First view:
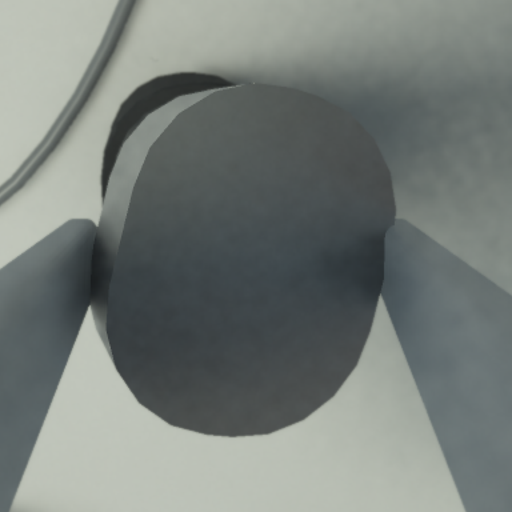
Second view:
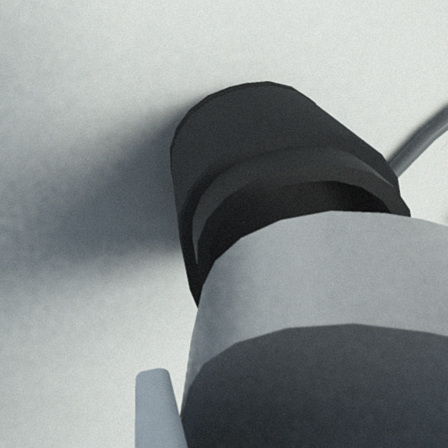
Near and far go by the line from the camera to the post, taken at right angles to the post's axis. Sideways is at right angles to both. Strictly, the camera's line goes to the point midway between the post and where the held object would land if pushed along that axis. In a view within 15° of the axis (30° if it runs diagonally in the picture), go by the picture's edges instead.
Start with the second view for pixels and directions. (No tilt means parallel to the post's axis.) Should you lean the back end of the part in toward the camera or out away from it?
toward
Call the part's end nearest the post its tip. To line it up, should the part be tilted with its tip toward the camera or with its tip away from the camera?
Tilt it 3° with its tip away from the camera.
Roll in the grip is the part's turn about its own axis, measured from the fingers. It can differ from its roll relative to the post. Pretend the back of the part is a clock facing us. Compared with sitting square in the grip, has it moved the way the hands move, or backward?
It has moved the way the hands move, 15°.
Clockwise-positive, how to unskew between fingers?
-15°
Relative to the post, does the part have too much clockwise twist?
Yes.
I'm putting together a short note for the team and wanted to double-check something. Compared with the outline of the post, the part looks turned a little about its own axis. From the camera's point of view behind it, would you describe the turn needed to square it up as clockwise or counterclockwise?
Counterclockwise
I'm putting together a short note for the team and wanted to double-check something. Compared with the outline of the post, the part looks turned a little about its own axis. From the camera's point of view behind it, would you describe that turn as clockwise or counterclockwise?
Clockwise
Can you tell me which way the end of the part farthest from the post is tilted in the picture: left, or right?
Left
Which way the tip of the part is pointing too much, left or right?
It points too much to the right.
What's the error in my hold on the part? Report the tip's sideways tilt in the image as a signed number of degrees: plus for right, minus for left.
14°
